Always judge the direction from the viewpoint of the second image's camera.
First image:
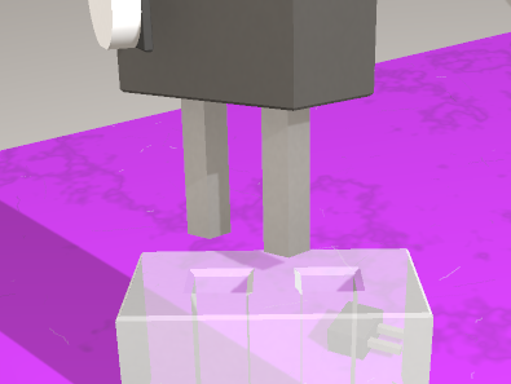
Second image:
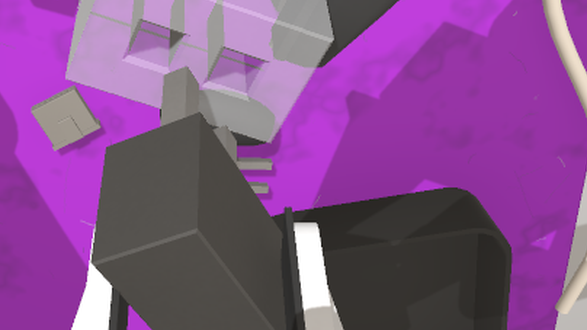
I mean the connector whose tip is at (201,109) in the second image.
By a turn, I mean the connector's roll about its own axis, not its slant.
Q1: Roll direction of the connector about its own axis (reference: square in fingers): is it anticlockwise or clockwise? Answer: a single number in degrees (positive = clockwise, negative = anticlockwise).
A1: -26
